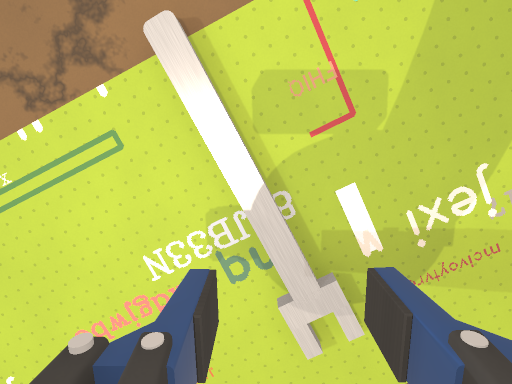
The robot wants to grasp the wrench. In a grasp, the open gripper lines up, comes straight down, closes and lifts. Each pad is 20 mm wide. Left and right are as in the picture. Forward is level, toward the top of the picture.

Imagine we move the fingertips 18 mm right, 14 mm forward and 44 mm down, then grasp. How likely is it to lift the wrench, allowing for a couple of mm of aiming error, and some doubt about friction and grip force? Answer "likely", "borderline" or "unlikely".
unlikely

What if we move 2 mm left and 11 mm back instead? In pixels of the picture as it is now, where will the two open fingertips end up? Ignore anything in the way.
(211, 323) and (355, 322)

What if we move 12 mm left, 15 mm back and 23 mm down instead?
(199, 298) and (316, 297)
